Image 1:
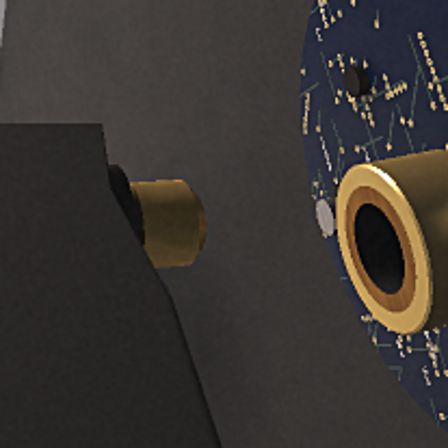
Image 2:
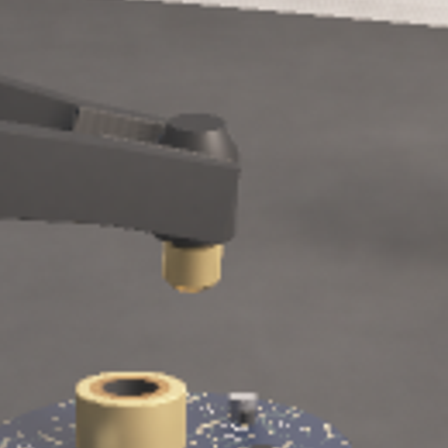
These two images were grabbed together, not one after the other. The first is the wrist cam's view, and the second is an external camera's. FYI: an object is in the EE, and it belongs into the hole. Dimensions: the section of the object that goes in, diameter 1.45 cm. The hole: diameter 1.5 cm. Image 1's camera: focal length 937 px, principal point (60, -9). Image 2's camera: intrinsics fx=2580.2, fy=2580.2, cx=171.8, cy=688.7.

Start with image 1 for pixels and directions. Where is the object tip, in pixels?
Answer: (195, 221)

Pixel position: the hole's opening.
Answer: (378, 248)

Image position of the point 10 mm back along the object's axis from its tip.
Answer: (140, 225)

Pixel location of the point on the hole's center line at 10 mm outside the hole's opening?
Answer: (324, 260)

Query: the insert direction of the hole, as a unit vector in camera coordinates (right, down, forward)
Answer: [0.97, -0.13, 0.22]

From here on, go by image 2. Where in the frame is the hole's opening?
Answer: (130, 387)

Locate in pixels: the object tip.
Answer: (191, 284)

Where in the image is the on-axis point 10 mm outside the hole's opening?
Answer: (130, 349)

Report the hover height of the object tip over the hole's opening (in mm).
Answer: 26.4

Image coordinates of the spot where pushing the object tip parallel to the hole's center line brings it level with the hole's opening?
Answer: (190, 386)

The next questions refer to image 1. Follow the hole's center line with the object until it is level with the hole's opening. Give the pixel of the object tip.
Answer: (331, 194)

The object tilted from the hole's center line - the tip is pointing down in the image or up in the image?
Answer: Down

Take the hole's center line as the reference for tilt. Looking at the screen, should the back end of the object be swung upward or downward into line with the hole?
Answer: downward

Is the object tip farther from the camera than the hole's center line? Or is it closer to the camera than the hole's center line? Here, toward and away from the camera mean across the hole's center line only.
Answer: Farther

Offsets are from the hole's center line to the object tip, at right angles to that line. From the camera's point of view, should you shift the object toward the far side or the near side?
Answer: The near side

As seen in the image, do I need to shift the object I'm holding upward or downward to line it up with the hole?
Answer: downward

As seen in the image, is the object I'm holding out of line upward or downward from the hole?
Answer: upward

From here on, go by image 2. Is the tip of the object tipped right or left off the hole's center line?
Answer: Left
